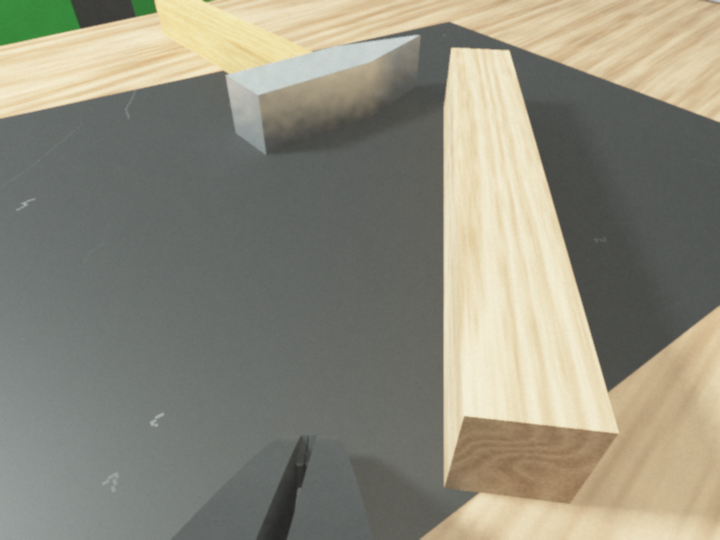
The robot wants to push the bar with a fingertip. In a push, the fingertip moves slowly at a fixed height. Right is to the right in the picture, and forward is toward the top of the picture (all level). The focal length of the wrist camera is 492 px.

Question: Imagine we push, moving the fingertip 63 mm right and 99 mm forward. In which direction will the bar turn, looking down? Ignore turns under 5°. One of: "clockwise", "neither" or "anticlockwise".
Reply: anticlockwise

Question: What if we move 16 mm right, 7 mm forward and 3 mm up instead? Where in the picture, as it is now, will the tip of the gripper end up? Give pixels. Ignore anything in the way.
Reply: (376, 413)
